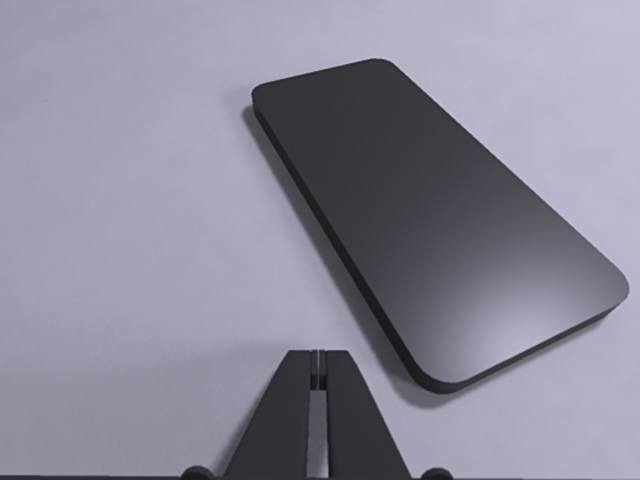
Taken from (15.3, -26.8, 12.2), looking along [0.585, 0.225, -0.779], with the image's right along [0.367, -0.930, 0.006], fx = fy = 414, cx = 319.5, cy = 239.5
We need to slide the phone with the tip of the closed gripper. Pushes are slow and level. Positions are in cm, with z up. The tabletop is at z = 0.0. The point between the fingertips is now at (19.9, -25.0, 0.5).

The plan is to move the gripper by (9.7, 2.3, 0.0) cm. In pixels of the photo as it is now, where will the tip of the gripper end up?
(350, 144)

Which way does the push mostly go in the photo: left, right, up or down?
up

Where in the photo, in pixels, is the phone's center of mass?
(399, 176)

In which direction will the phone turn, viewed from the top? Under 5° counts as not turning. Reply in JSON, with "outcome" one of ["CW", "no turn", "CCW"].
{"outcome": "CW"}

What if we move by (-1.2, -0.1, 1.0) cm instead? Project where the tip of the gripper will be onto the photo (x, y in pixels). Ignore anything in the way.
(304, 382)

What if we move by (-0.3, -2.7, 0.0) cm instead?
(406, 400)
